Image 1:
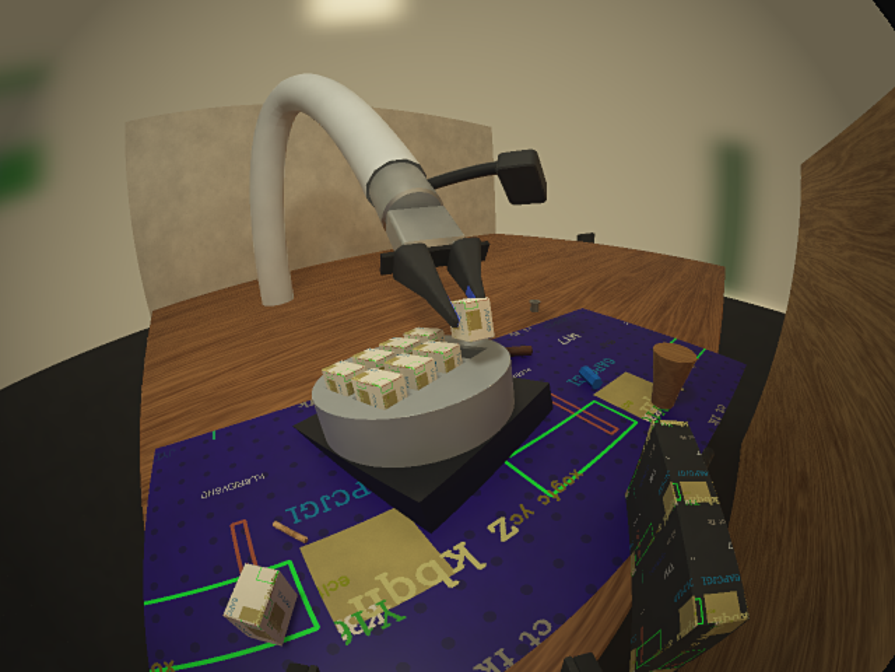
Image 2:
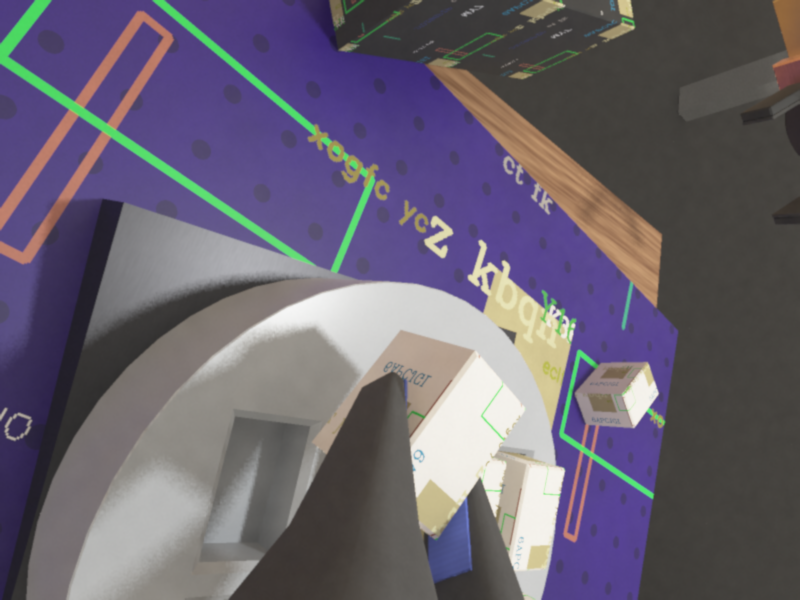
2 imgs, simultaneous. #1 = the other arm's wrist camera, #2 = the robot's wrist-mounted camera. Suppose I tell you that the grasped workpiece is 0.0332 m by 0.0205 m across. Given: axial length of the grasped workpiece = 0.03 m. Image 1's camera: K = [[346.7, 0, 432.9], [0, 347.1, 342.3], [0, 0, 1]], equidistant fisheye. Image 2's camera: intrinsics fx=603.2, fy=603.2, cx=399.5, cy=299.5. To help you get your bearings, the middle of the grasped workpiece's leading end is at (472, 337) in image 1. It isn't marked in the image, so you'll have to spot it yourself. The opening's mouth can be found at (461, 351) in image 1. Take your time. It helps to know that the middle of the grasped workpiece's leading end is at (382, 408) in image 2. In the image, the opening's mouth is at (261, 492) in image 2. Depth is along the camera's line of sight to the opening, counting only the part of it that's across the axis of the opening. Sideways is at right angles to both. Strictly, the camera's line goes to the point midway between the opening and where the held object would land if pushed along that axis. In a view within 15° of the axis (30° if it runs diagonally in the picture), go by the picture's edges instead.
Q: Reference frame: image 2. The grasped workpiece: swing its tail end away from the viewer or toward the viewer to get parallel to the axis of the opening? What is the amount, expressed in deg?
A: Away, 4°

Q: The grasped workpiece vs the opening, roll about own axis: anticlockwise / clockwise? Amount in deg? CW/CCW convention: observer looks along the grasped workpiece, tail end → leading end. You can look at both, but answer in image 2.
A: Clockwise, 27°

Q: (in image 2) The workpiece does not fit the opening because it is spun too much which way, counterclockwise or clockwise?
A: clockwise

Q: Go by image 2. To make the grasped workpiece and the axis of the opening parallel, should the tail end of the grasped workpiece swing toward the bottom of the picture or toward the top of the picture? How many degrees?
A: Up, 6°

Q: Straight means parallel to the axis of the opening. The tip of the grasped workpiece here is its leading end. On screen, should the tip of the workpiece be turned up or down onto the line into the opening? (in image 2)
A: down

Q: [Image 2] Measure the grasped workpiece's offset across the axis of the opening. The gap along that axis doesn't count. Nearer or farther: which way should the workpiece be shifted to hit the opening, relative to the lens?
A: Nearer
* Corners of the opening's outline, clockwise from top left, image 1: (438, 353), (454, 345), (484, 348), (469, 357)
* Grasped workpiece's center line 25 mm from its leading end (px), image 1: (467, 305)
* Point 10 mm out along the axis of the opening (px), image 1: (459, 340)
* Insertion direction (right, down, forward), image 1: [0.17, 0.94, 0.29]
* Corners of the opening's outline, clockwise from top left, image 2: (238, 418), (314, 427), (282, 562), (201, 565)
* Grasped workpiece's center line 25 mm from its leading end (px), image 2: (444, 439)
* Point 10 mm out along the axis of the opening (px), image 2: (280, 505)
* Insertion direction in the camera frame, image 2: [-0.63, -0.06, 0.77]
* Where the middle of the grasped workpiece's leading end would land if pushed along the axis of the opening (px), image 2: (338, 394)
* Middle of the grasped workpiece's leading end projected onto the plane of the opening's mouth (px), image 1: (475, 361)

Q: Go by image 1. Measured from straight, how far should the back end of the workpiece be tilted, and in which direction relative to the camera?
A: 7°, toward the camera
